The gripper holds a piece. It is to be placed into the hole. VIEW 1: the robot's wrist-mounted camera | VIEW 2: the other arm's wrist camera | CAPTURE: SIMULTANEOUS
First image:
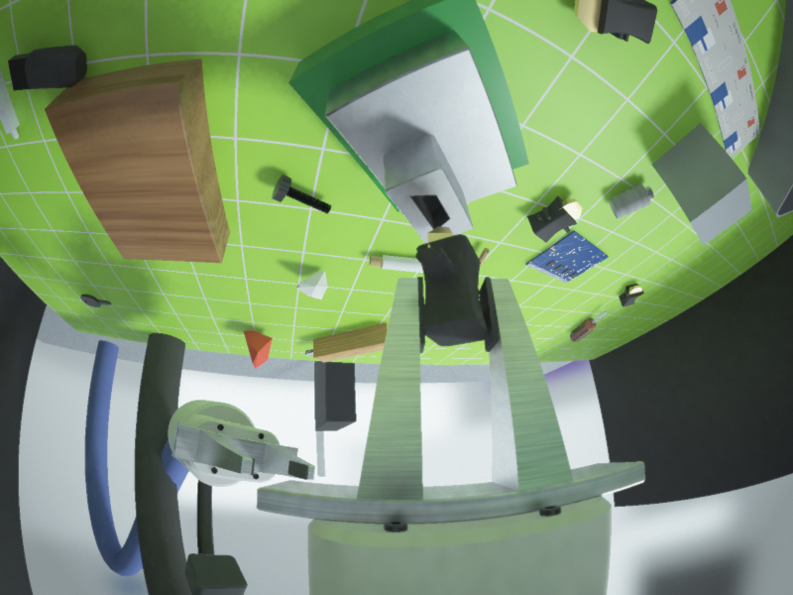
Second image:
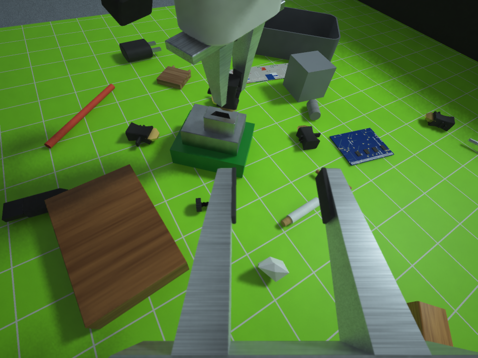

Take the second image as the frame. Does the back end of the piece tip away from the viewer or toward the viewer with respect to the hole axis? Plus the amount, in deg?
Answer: Toward, 4 degrees
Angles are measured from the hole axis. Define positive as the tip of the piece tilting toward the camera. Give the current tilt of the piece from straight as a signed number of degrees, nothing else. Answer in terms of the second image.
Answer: -4
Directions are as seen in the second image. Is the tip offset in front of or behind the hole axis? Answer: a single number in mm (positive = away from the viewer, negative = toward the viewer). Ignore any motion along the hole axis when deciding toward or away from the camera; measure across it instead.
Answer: 0.4
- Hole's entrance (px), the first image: (433, 211)
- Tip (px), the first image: (447, 233)
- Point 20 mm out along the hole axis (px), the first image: (442, 260)
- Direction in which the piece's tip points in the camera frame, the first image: [0.00, -0.89, 0.46]
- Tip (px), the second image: (227, 109)
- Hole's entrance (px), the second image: (221, 114)
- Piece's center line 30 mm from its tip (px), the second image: (228, 84)
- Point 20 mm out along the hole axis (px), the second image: (221, 97)
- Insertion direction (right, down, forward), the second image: [-0.08, 0.57, 0.82]
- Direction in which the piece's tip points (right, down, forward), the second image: [-0.05, 0.50, 0.86]
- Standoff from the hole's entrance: 6.0 mm
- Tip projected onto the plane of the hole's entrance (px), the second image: (227, 114)
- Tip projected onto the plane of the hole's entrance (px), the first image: (444, 219)
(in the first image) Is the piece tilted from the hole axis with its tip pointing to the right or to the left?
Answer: Right
